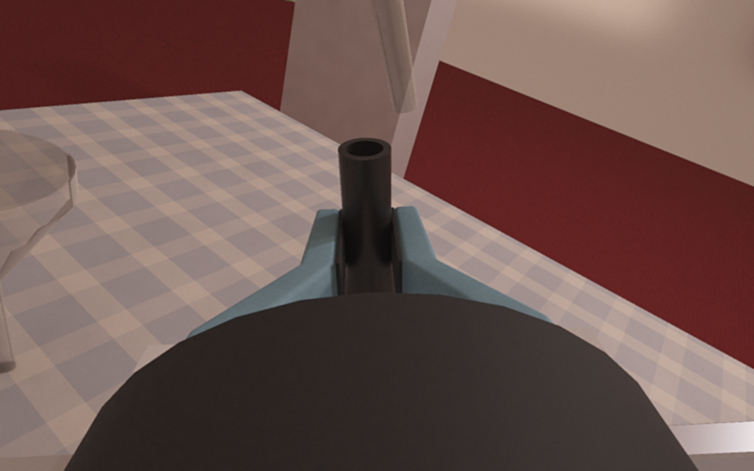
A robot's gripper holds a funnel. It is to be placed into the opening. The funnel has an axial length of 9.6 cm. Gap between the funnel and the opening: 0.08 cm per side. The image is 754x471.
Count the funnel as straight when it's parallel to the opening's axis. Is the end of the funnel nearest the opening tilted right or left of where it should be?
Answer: right
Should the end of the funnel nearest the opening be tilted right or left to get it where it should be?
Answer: left
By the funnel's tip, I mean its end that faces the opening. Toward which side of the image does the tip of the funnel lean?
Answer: Right
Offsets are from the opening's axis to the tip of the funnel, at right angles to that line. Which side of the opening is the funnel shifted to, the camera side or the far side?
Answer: The far side, 6.9 mm.
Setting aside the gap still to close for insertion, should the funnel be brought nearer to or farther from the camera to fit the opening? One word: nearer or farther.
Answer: nearer
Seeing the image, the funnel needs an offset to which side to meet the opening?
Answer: The left
